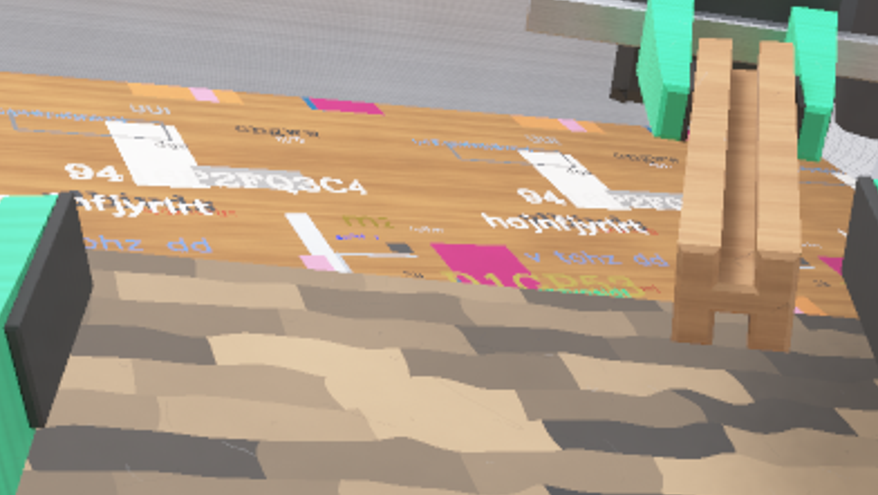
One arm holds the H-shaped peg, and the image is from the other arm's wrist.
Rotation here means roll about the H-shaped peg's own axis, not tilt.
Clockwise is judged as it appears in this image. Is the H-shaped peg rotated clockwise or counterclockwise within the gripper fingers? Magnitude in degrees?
6.1° counterclockwise
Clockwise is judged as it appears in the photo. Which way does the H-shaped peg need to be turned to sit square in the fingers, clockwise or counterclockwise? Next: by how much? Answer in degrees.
6.1° clockwise
